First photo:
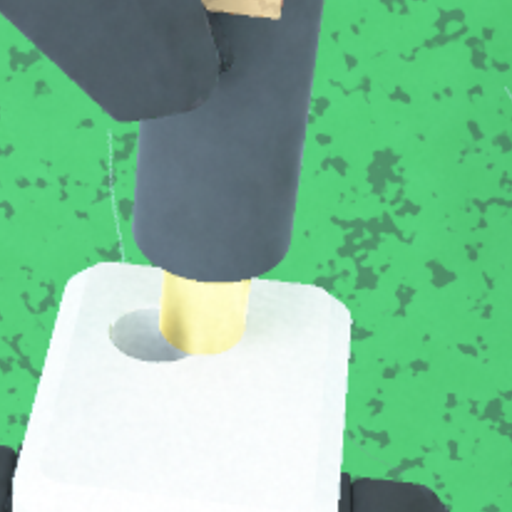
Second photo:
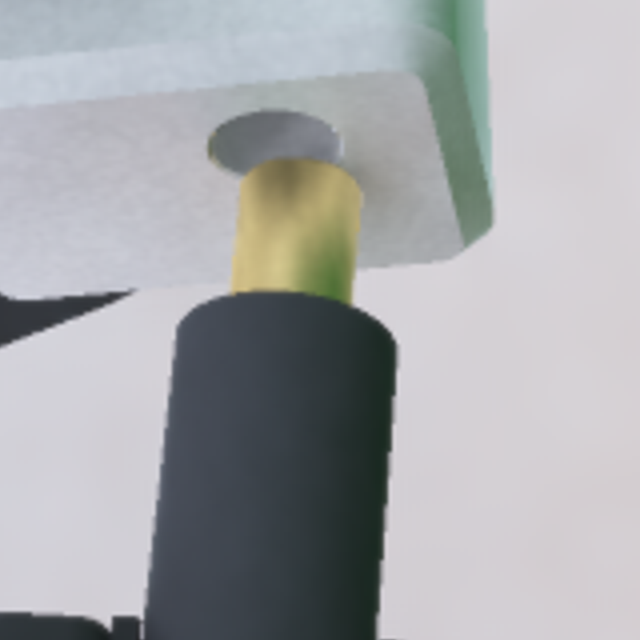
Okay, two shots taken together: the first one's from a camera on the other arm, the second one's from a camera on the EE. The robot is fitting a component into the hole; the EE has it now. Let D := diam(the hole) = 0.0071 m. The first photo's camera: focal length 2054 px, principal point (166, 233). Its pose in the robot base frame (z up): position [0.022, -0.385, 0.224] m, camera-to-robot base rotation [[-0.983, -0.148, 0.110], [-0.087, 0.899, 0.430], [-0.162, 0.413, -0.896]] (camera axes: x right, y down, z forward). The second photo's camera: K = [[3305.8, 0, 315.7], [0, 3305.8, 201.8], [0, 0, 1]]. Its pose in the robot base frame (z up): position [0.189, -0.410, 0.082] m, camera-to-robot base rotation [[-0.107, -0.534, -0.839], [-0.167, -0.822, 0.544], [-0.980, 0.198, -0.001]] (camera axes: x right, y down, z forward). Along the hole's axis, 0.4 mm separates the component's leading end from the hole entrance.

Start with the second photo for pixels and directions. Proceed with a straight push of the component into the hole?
No. Tilt the component's rear end 5° right, pivoting on its tip. Shift the component 1.4 mm left and 3.3 mm toward the camera. Then slide it straight in.
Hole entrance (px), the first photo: (155, 333)
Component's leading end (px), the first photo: (201, 327)
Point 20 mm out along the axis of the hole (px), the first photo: (171, 116)
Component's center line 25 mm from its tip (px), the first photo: (228, 68)
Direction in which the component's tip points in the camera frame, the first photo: [-0.07, 0.77, 0.64]
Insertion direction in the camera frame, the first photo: [-0.06, 0.82, 0.57]
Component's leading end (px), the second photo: (301, 187)
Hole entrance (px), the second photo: (275, 148)
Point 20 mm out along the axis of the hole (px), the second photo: (274, 472)
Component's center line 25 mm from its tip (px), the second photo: (262, 601)
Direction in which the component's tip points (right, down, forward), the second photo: [0.08, -0.86, 0.51]
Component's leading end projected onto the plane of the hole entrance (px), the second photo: (301, 180)
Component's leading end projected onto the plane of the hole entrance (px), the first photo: (201, 331)
